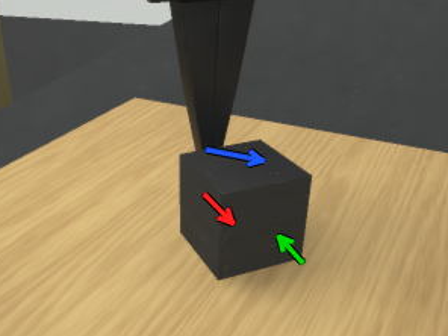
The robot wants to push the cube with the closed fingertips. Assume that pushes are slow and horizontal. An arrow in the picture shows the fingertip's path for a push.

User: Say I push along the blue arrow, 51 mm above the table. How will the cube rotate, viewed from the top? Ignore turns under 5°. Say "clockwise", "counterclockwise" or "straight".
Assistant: clockwise
